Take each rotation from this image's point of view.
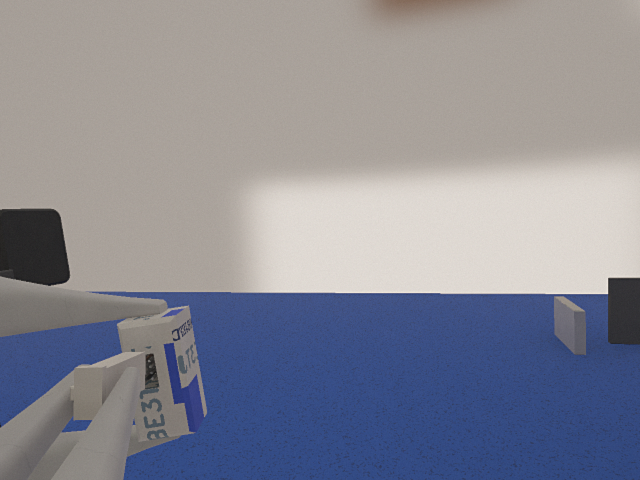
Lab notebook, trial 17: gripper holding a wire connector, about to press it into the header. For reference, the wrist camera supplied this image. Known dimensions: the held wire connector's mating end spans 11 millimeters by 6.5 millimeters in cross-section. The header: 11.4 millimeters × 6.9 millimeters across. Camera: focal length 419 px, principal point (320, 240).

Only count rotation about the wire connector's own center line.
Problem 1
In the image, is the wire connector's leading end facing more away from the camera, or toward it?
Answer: Away
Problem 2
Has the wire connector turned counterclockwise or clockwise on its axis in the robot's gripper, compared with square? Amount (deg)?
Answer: Counterclockwise, 5 degrees
